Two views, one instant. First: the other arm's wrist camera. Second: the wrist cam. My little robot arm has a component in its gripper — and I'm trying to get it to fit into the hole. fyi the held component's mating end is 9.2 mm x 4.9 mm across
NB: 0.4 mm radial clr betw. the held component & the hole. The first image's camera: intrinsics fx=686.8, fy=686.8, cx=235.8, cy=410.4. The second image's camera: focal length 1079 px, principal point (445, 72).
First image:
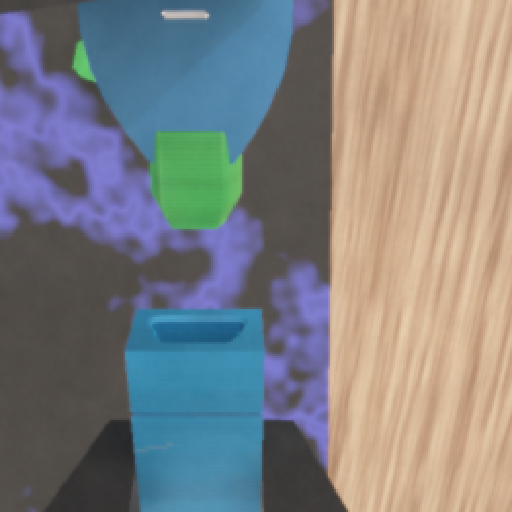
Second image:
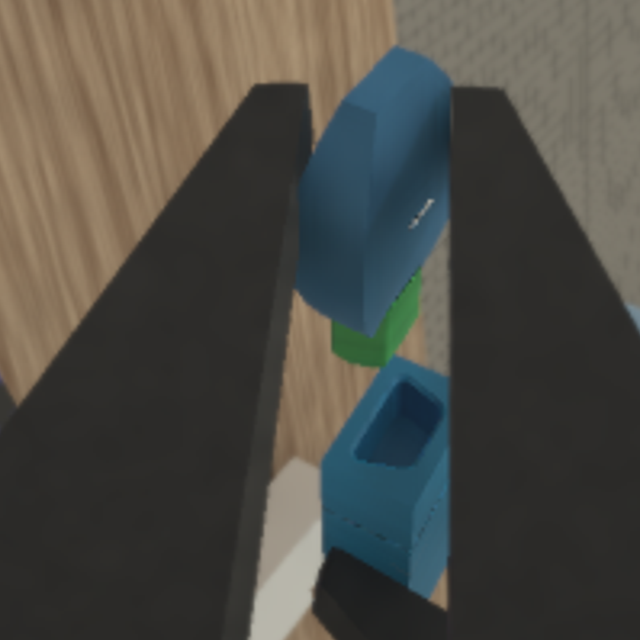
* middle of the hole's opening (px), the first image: (196, 329)
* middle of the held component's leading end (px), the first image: (195, 224)
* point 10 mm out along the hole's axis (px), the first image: (193, 237)
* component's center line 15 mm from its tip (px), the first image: (190, 58)
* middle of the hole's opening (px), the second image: (401, 425)
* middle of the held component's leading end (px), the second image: (379, 345)
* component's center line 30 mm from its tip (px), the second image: (386, 87)
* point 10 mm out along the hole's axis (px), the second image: (405, 359)
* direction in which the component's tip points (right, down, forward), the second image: [-0.05, 0.79, 0.61]
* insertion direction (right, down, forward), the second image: [-0.05, 0.79, 0.61]
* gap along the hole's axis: 10 mm
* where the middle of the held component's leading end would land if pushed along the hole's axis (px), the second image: (377, 413)
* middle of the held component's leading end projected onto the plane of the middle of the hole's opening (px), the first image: (198, 318)
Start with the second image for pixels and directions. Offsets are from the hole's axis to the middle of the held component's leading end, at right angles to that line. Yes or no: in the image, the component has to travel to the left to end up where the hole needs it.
No
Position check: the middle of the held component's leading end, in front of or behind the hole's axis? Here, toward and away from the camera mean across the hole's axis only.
behind
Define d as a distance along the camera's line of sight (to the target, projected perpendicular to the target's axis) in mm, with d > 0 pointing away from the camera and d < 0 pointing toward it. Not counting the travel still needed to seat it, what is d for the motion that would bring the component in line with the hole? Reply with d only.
-1
